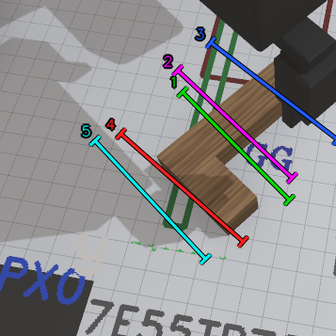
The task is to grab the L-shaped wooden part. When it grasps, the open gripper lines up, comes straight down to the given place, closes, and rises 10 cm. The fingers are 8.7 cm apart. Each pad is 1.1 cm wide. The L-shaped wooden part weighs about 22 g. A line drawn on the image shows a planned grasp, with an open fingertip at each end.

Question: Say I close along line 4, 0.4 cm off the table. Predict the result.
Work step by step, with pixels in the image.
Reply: Open fingertips: (120, 133) and (243, 241)
Way in: clear.
The fingers overlap it by 1.1 cm from their tips.
Width at the pads: 4.9 cm
Once gripped, the pads press on it about 15° from head-on.
Weight: about 22 g
Center of mass: (234, 138), 3.5 cm horizontally from the middle of where it's gripped
The pads can hold that.
Answer: It's held firmly, and lifts cleanly.
